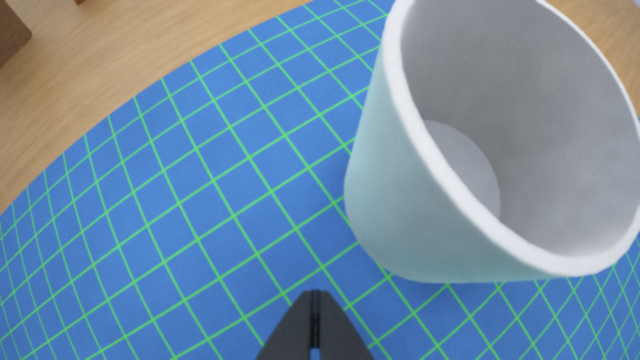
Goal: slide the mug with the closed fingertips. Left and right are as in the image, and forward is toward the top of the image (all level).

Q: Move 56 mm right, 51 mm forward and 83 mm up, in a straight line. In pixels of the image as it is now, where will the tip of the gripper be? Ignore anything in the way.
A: [550, 88]

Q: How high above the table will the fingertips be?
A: 93 mm

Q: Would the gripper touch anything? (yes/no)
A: yes
